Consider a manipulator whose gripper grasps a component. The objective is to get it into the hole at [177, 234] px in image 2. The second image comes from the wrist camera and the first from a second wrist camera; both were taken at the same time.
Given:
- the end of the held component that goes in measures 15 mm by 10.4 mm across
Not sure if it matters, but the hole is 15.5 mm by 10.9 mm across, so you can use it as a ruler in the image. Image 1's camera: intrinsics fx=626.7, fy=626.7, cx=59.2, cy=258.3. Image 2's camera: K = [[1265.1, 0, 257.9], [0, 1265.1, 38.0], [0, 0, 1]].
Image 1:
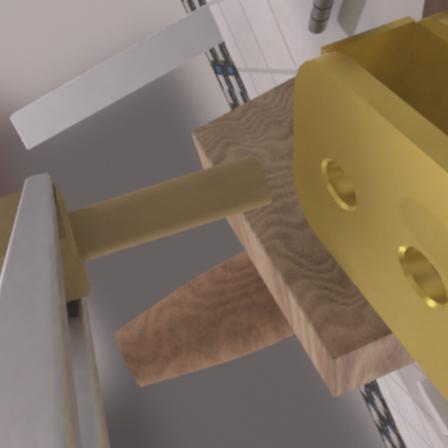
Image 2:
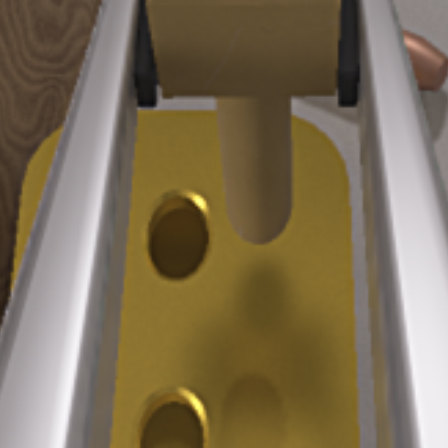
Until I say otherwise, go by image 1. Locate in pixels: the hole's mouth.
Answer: (338, 184)
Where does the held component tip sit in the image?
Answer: (259, 179)
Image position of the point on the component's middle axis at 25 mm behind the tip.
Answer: (159, 210)
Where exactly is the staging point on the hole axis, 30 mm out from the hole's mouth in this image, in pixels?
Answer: (228, 223)
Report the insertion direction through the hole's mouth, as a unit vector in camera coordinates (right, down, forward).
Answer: [0.94, -0.33, -0.03]
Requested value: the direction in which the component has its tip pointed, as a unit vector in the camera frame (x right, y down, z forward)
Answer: [0.95, -0.29, -0.08]
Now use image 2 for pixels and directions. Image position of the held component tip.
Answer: (259, 200)
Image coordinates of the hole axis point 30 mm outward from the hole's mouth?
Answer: (163, 160)
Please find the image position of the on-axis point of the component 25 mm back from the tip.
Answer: (254, 118)
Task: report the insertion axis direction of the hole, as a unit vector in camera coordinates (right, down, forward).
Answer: [0.02, 0.51, 0.86]
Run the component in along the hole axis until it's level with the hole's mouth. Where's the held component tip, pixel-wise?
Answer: (261, 253)
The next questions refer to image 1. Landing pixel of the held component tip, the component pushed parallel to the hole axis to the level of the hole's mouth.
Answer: (349, 147)
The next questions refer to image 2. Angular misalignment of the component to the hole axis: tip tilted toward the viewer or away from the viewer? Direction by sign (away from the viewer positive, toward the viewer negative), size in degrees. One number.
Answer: -4
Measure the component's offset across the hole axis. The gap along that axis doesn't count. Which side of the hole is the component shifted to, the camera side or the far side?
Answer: The camera side, 5.4 mm.
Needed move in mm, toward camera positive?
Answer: -5.4 mm
